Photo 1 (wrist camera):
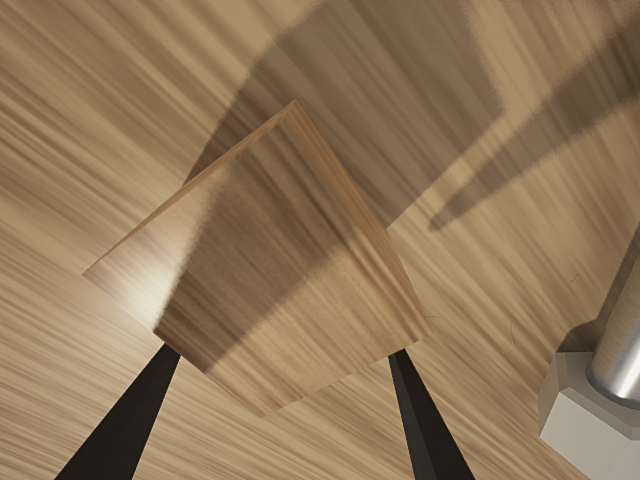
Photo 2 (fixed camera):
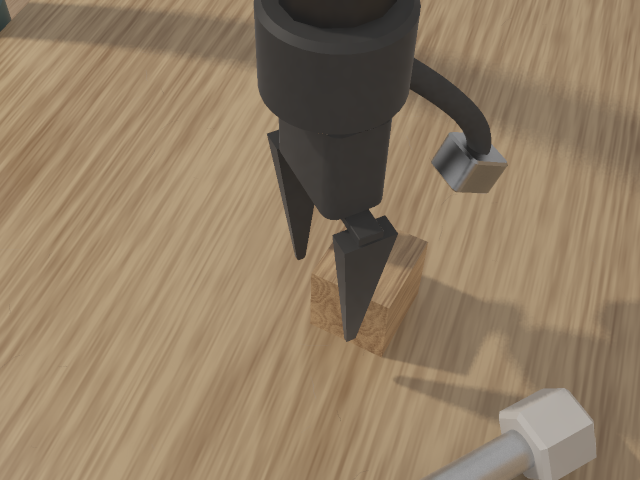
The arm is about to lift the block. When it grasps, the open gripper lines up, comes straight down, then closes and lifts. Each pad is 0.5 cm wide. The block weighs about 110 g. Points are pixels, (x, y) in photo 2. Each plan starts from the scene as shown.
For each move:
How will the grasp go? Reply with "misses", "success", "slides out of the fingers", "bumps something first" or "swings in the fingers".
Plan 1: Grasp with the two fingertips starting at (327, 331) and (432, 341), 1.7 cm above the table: slides out of the fingers
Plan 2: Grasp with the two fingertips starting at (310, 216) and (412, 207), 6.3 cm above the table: misses
